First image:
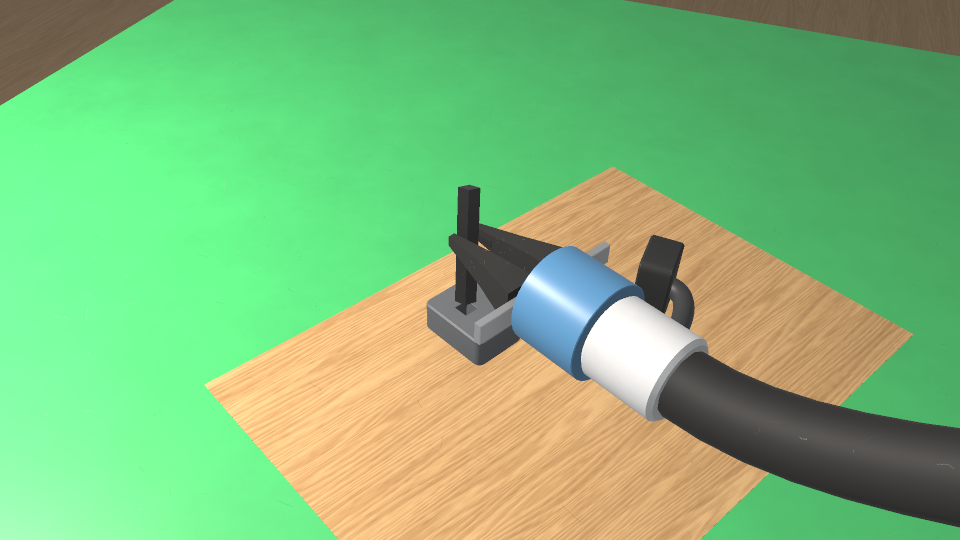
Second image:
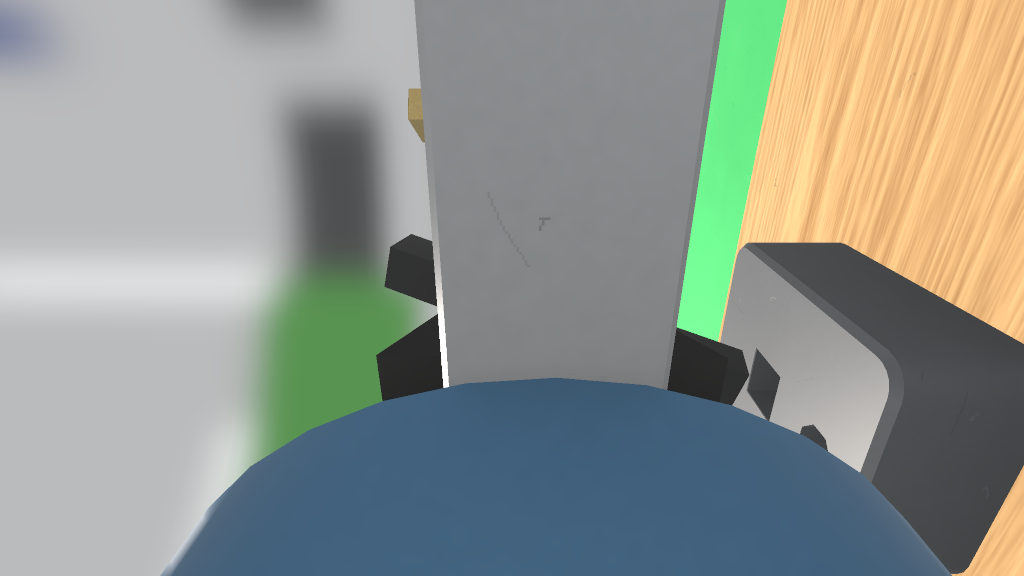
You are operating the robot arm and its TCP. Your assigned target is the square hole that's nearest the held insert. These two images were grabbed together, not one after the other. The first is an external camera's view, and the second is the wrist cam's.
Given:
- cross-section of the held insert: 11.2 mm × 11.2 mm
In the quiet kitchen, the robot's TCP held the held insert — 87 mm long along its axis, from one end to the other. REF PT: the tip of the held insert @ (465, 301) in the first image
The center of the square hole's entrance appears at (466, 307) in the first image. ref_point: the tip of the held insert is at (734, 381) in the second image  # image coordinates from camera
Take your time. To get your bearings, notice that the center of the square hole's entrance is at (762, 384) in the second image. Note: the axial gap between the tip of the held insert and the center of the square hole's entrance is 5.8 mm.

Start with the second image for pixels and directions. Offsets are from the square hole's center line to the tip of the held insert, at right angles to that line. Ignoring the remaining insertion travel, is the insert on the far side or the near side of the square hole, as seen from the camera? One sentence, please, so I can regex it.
It is on the far side.
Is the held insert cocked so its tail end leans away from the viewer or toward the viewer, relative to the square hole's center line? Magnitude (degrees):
away, 4°
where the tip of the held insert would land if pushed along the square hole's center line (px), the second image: (760, 381)
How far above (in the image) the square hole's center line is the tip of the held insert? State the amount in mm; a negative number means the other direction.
1
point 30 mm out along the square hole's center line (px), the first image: (467, 277)
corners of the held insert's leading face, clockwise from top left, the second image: (742, 350), (749, 375), (727, 414), (722, 387)
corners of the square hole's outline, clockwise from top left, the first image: (455, 307), (466, 300), (477, 308), (466, 315)
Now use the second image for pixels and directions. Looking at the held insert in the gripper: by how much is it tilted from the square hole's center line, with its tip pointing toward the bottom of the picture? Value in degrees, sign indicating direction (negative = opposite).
20
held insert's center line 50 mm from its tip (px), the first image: (467, 237)
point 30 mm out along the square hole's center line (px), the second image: (630, 382)
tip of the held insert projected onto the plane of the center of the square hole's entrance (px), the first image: (465, 307)
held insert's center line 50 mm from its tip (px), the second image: (532, 308)
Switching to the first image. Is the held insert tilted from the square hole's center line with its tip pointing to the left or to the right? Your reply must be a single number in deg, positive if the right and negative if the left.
-1
